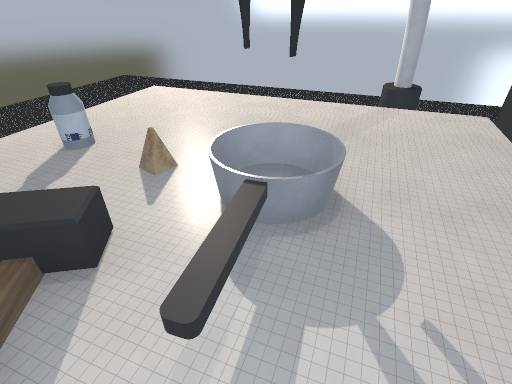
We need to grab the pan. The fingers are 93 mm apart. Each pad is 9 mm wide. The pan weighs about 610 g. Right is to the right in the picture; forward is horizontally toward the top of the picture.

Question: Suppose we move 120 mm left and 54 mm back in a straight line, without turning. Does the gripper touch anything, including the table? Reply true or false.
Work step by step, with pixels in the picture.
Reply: Path of the gripper's tip: (267, 52) to (161, 59)
Height above the table: 138 mm to 138 mm
Nothing is in the way.
Answer: false
